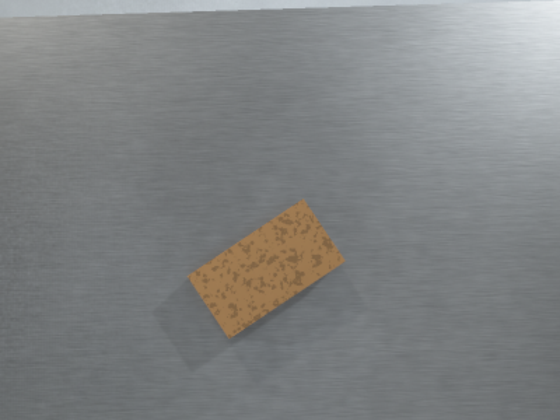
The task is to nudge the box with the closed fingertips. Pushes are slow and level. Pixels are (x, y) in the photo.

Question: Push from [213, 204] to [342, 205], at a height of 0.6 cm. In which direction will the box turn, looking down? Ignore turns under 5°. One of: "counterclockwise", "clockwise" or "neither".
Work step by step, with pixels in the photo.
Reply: In the photo, it goes mostly right.
The center of mass is at [265, 269].
The push's line passes above the center of mass.
Pushing right, above the center of mass, turns it clockwise.
Answer: clockwise
